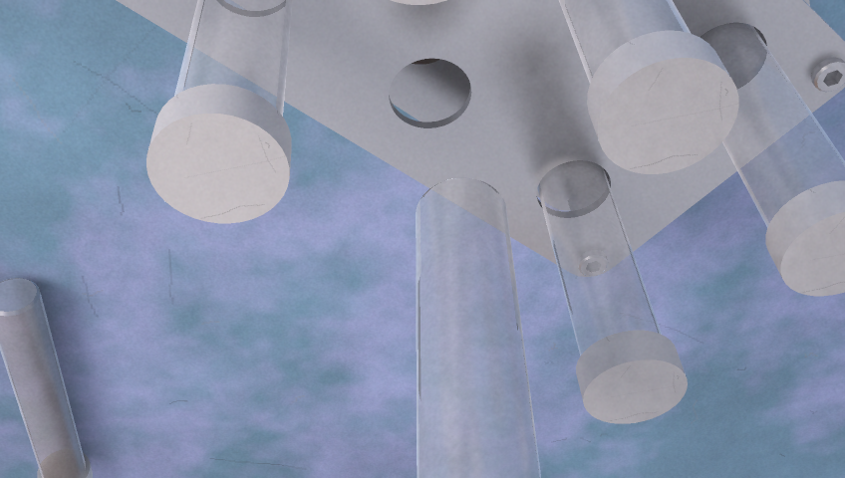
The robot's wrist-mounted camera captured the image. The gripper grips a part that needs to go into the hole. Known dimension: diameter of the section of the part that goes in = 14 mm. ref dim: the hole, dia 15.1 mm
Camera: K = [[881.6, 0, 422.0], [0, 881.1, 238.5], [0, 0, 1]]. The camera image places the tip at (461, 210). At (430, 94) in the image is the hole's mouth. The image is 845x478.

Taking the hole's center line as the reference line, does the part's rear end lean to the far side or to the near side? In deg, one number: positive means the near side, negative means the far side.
2
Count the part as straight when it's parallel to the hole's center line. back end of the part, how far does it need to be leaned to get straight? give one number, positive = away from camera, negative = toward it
+2°
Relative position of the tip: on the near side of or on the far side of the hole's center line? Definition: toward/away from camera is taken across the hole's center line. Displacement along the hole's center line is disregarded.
near side
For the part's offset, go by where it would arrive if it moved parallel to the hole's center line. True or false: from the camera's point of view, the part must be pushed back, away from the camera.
True
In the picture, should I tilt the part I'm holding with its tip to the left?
Yes
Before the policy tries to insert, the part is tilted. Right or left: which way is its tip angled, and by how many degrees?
Right, 3 degrees
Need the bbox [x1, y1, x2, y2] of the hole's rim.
[388, 58, 471, 128]
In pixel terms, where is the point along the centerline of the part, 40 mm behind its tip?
(474, 421)
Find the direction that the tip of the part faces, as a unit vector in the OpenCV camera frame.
[-0.01, -0.65, 0.76]
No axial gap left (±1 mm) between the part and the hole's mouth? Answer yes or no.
no
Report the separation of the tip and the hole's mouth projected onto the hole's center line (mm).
33.5 mm
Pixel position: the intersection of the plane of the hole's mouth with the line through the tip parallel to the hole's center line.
(442, 89)
